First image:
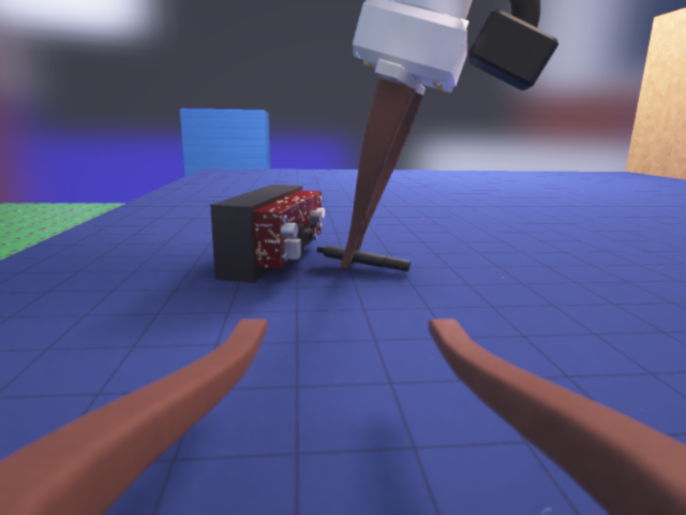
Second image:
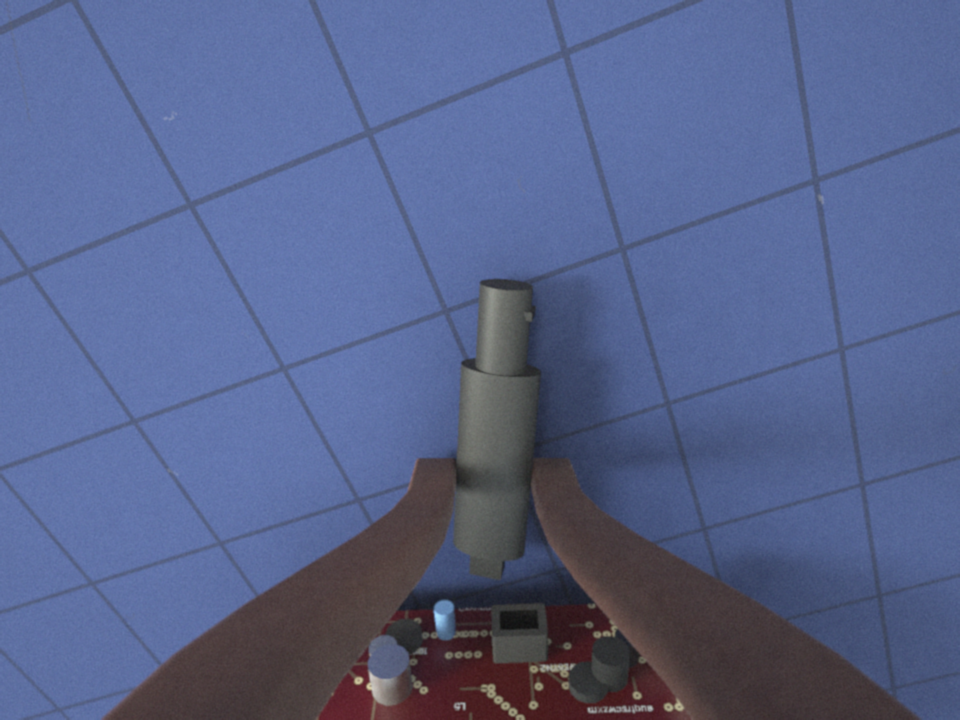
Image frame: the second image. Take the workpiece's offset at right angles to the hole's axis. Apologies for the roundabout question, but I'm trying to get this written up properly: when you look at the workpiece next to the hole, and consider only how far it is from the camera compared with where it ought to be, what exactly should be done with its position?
Move it closer to the camera
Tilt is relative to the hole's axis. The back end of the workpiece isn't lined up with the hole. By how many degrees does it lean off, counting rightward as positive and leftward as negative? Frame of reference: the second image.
+5.7°
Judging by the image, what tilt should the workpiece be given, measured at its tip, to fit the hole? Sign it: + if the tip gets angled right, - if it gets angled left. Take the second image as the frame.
5.7°
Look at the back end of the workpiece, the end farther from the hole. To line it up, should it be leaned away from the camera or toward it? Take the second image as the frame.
Toward it
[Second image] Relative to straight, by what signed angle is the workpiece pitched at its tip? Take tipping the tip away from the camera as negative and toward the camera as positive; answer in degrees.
+4.4°
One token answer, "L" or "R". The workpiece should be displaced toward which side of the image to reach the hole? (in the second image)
R
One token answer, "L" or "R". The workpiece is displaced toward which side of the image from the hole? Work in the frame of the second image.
L
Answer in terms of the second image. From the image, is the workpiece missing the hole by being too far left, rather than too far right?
Yes
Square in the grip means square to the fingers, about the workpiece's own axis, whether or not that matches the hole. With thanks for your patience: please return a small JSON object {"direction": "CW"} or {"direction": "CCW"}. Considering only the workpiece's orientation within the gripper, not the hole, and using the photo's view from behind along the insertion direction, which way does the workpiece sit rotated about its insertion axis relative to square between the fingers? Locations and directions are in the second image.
{"direction": "CW"}
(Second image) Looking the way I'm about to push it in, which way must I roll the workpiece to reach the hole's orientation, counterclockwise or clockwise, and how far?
Counterclockwise, 13.8°.
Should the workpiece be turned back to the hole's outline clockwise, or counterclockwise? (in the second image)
counterclockwise
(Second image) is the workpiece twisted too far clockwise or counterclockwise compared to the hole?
clockwise
